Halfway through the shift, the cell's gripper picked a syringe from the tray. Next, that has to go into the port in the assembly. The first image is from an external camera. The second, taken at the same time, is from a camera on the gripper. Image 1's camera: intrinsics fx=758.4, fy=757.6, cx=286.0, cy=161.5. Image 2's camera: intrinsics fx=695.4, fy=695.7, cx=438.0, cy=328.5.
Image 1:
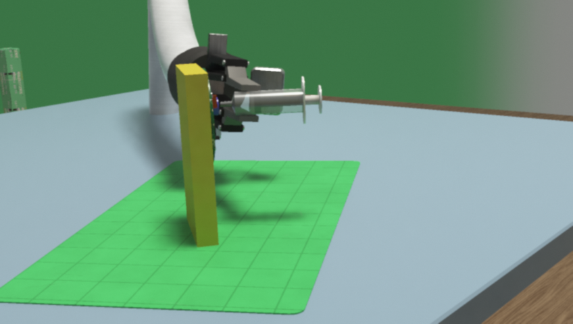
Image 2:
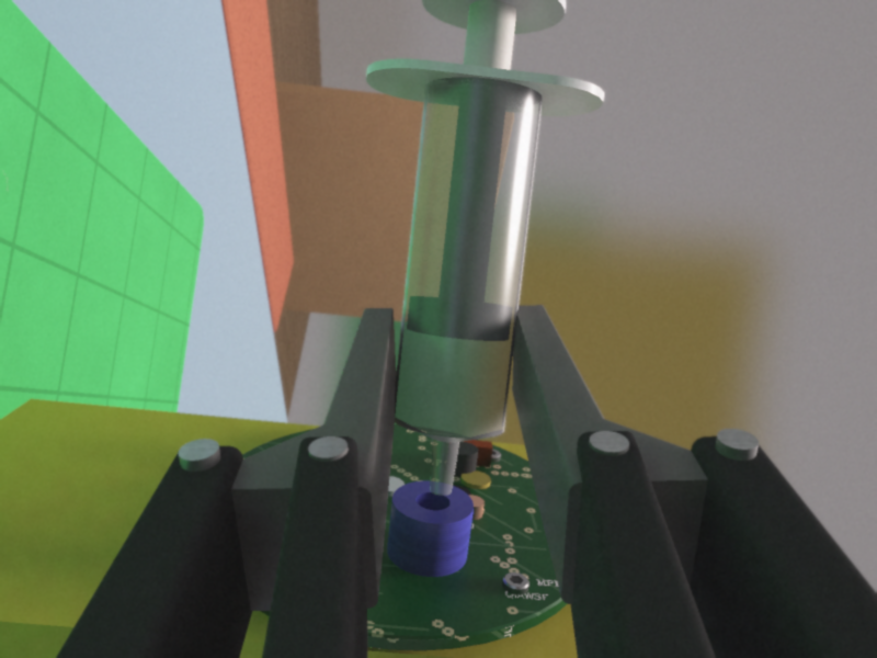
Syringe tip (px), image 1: (220, 104)
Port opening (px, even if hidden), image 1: (217, 106)
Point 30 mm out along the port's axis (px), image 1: (250, 103)
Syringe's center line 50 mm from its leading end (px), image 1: (275, 101)
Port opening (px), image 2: (433, 501)
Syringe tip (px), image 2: (440, 491)
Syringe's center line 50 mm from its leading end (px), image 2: (468, 230)
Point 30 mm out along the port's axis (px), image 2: (450, 355)
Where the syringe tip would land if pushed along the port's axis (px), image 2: (438, 504)
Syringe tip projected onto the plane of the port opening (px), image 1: (217, 104)

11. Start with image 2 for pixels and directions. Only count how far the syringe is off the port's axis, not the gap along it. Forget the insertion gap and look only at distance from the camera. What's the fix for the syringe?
Move it away from the camera.

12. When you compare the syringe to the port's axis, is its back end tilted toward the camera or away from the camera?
Away

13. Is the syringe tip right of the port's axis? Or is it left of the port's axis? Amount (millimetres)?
Right, 1.2 mm

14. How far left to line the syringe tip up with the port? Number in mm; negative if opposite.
1.2
